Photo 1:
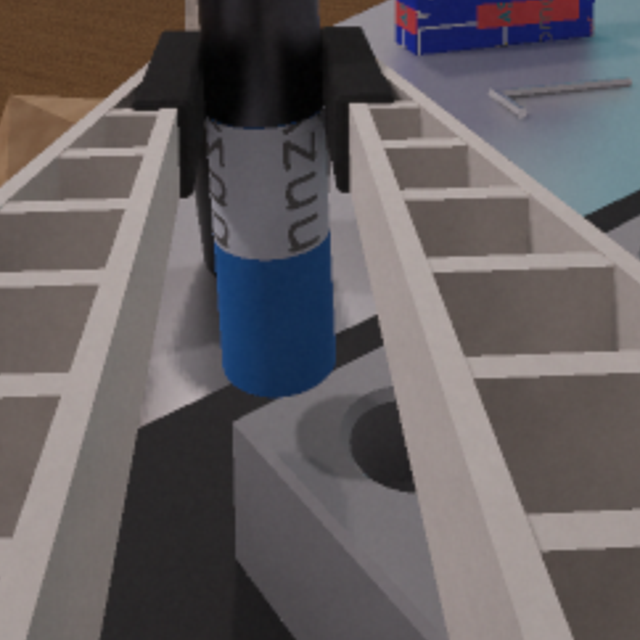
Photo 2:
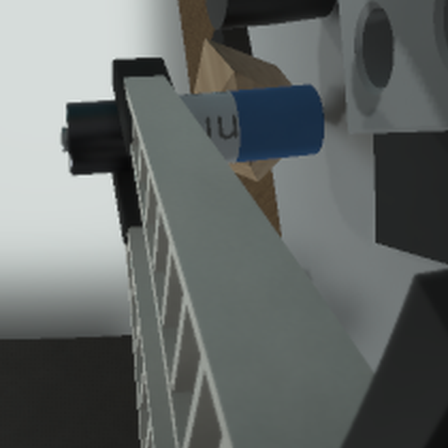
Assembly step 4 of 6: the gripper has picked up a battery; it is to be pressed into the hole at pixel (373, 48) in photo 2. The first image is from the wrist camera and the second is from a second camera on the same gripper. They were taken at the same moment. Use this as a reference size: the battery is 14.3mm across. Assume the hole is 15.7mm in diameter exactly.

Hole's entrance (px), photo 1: [411, 435]
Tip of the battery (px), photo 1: [279, 360]
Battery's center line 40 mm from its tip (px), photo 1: [261, 51]
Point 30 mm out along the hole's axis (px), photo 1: [412, 209]
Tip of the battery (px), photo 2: [313, 119]
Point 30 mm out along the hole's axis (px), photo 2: [227, 53]
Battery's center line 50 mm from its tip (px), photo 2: [67, 139]
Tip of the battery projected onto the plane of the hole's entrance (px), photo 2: [356, 116]
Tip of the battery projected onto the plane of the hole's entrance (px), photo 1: [280, 431]
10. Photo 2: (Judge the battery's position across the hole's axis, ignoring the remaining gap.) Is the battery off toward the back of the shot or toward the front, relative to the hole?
Toward the back
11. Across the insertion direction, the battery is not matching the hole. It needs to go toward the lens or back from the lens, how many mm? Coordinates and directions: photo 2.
Toward the lens, 9.6 mm.
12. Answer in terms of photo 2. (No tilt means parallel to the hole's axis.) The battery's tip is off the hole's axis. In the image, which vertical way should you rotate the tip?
Down
